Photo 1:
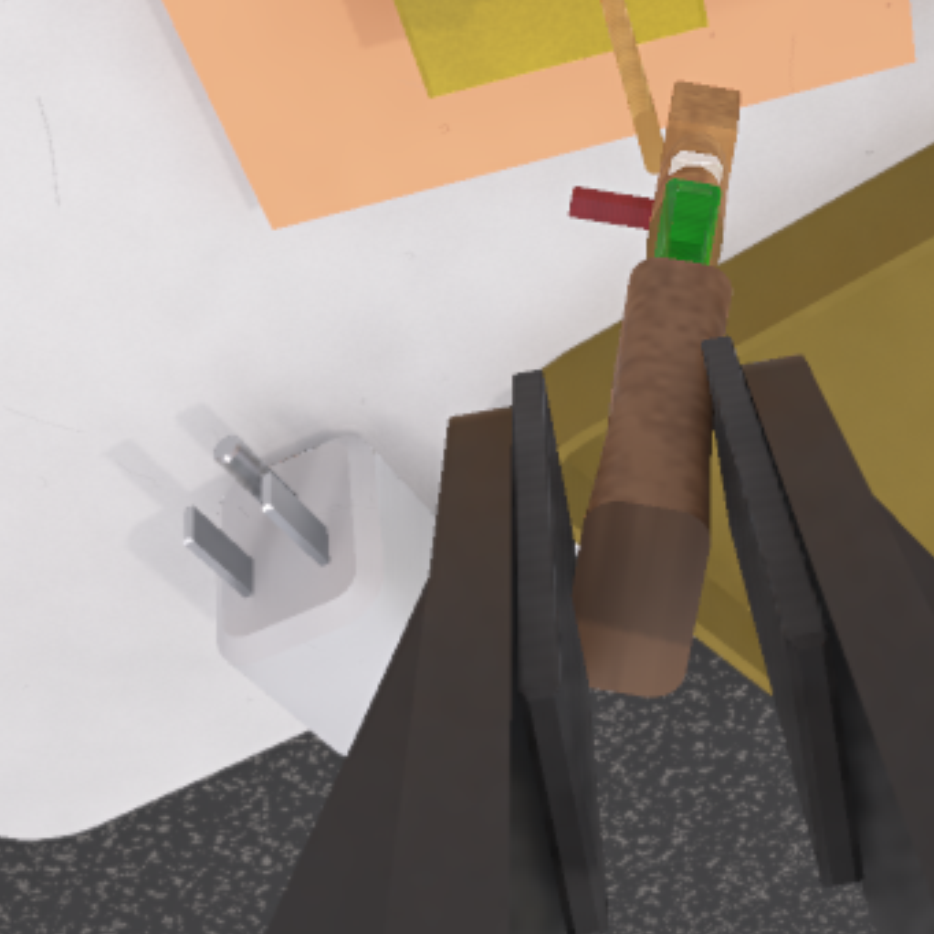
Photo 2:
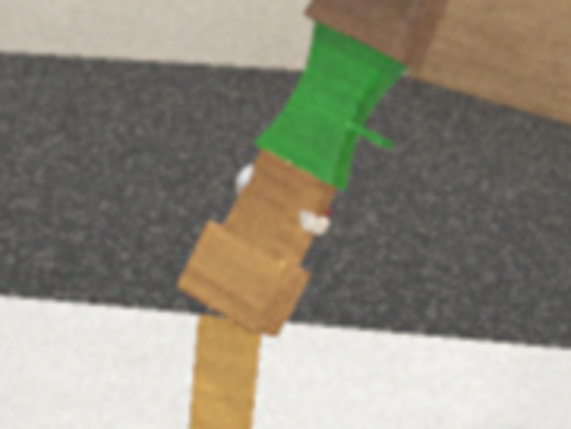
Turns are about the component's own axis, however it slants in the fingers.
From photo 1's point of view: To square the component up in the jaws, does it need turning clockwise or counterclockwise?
Counterclockwise

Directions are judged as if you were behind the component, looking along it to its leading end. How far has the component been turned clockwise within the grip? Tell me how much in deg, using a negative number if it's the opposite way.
16

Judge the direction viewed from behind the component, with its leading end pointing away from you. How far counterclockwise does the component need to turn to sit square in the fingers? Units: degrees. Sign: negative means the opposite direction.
16

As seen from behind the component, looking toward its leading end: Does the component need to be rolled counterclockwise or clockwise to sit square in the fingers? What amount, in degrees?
Counterclockwise, 16 deg
